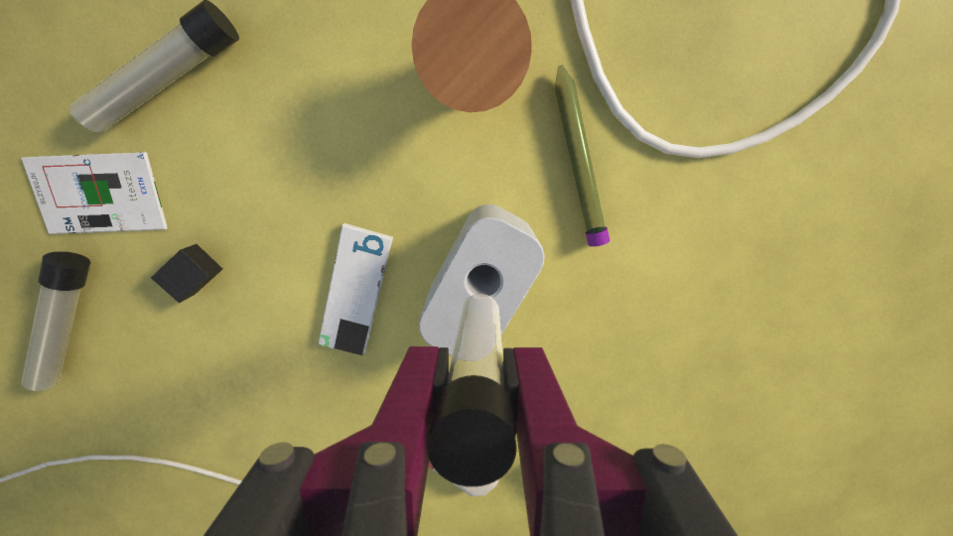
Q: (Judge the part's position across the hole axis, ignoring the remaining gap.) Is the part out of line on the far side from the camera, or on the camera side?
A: On the far side from the camera, 2.2 mm.
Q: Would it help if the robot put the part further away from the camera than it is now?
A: No
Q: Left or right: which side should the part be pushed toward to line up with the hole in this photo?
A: right
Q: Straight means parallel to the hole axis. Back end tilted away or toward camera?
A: toward
